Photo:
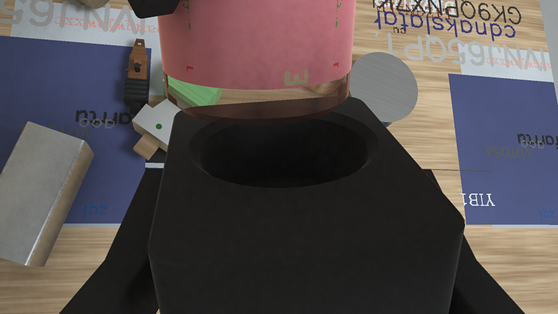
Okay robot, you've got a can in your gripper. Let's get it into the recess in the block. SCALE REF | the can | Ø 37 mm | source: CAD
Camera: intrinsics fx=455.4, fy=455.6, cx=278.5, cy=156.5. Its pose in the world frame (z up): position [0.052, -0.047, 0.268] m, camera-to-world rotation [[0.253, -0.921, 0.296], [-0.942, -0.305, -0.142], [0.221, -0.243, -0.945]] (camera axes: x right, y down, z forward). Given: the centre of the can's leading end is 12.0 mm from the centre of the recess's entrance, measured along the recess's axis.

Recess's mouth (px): (283, 140)
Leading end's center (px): (258, 97)
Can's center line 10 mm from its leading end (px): (257, 48)
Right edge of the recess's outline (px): (367, 136)
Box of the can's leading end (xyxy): [176, 76, 337, 125]
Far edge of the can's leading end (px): (258, 76)
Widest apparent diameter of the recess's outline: 171 px
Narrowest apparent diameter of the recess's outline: 73 px
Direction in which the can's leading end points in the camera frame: [-0.01, 0.91, 0.42]
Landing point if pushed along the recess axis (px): (260, 149)
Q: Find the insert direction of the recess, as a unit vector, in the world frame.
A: [-0.68, -0.36, -0.64]
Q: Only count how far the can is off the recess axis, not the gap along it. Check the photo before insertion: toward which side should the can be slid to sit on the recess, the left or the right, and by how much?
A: The right, 5 mm
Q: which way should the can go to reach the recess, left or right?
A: right
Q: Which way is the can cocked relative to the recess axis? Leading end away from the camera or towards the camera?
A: Towards
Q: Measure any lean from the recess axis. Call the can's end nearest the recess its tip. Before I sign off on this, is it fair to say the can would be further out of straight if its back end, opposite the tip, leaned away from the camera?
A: Yes
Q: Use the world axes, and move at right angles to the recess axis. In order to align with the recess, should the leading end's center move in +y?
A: No
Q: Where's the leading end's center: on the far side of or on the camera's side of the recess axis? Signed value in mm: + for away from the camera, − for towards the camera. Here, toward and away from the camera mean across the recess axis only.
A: -5
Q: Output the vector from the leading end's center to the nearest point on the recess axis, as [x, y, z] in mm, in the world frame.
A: [4.6, -4.5, -2.4]
